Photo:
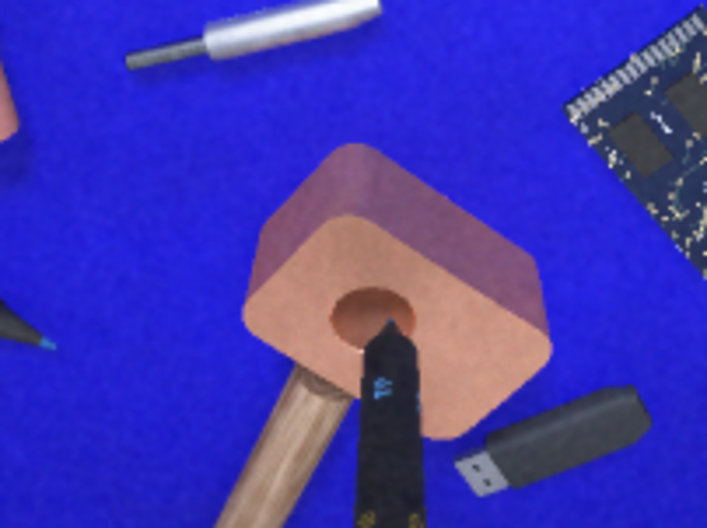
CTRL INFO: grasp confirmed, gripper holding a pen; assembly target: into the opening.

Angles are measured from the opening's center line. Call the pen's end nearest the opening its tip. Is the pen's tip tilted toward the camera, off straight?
No.

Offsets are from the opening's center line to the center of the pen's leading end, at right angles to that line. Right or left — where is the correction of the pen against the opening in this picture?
Left

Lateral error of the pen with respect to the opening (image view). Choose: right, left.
Right

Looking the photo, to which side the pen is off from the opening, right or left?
Right
